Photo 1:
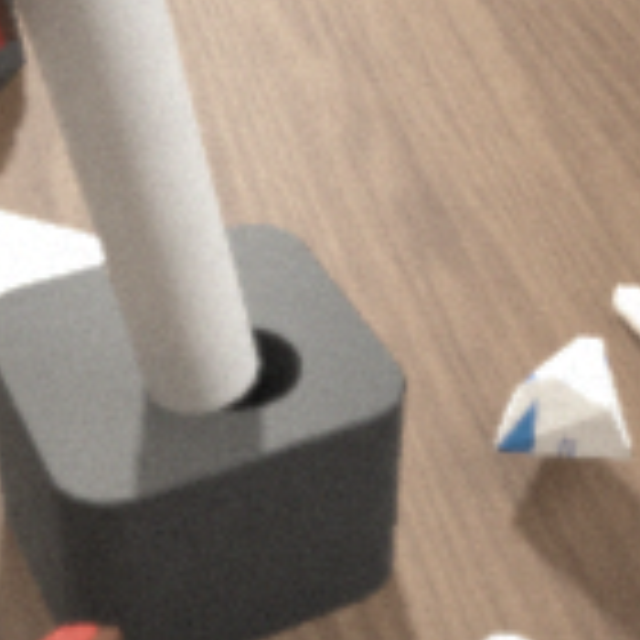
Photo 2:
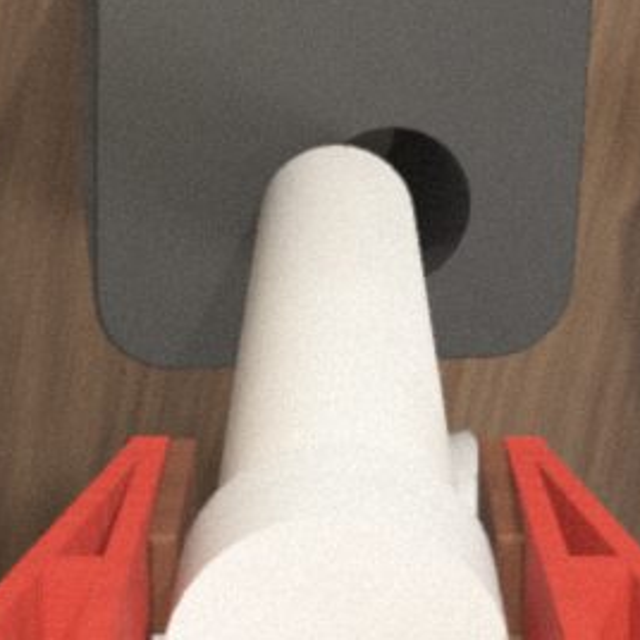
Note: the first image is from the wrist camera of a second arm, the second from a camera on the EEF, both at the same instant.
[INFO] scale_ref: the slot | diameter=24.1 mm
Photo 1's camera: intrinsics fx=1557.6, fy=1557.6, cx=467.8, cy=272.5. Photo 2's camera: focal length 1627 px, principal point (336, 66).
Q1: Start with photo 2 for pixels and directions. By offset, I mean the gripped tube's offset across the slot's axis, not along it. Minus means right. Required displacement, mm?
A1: -8 mm

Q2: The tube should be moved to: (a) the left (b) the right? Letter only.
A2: b

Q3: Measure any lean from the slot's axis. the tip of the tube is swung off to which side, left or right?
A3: right
